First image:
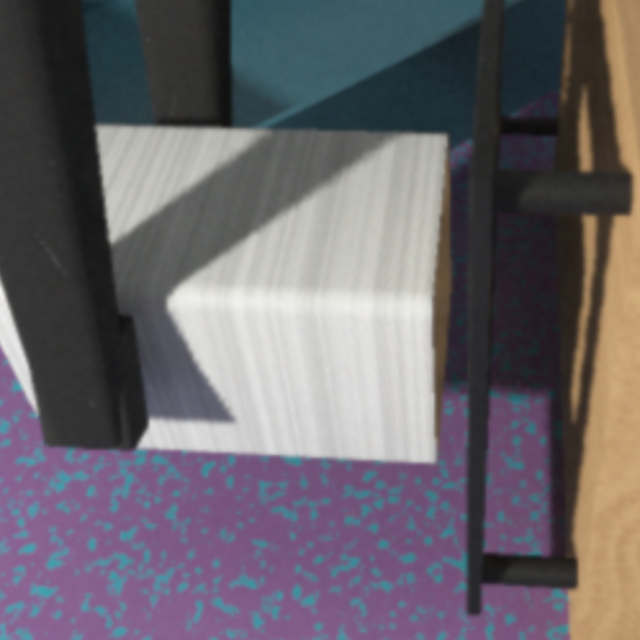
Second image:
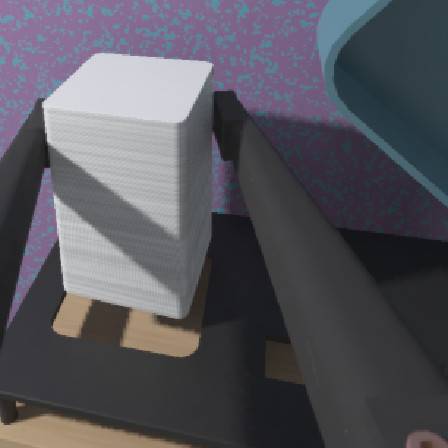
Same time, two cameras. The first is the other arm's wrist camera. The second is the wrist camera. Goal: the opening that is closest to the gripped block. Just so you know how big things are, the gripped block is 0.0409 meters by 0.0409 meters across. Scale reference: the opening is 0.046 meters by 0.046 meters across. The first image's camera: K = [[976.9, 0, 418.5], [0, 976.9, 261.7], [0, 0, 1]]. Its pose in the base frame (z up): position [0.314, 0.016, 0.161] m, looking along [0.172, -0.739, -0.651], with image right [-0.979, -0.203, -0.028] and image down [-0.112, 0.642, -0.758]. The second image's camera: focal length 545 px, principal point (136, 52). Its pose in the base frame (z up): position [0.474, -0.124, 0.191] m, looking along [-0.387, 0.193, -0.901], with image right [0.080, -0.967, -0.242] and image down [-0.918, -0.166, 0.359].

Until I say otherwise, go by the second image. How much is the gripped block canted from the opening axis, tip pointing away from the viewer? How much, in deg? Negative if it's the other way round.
0

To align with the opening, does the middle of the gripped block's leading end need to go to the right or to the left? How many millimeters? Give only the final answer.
2.1 mm left

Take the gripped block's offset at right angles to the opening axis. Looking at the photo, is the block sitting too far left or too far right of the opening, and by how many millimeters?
Too far right, 2.1 mm

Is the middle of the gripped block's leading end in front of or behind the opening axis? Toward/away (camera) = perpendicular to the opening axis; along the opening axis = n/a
behind

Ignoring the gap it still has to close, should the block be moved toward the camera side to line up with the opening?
Yes

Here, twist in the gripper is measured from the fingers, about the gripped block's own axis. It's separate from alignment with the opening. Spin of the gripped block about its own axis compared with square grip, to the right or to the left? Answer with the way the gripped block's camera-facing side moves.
left

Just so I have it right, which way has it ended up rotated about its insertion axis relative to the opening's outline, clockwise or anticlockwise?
Clockwise

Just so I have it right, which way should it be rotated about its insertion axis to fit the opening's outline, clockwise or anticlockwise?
Anticlockwise
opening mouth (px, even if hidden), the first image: (477, 271)
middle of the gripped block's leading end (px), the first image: (443, 298)
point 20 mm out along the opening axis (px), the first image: (355, 267)
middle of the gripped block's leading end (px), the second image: (141, 259)
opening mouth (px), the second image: (136, 287)
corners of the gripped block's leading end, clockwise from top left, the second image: (107, 212), (213, 231), (186, 321), (61, 291)
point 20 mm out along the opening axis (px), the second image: (134, 238)
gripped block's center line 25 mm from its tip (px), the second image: (138, 198)
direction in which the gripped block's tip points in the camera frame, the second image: [0.04, 0.93, 0.37]
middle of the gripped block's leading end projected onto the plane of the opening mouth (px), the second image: (142, 272)
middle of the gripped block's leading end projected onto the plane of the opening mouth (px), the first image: (476, 300)
